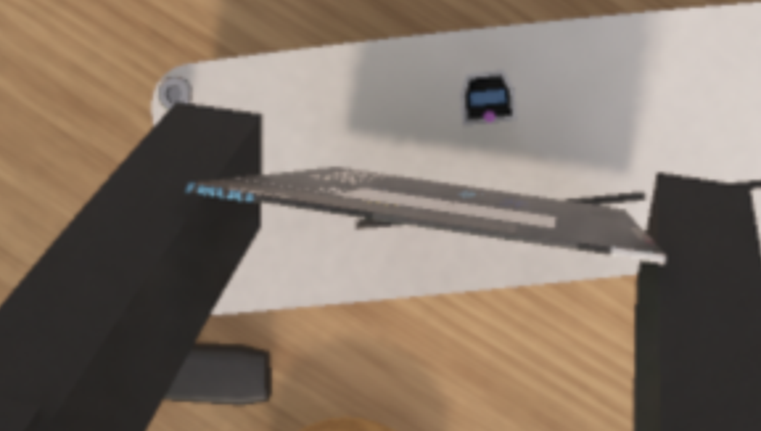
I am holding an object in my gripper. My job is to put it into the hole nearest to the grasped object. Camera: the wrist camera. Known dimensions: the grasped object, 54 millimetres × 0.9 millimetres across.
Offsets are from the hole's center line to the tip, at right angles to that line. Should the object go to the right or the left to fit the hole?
It should go to the right.

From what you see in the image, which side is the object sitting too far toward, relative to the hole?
The left

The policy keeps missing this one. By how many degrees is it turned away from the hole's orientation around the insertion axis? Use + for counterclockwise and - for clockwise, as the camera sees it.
-14°

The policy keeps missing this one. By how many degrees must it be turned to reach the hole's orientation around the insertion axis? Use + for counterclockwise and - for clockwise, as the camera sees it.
14°

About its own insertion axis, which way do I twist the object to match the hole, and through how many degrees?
Counterclockwise, through 14 degrees.

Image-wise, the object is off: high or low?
High
